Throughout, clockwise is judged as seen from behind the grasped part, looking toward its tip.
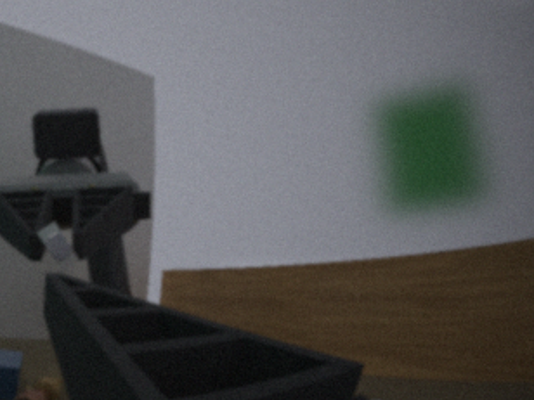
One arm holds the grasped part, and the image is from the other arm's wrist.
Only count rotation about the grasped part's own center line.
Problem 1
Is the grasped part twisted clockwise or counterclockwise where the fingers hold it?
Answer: Clockwise
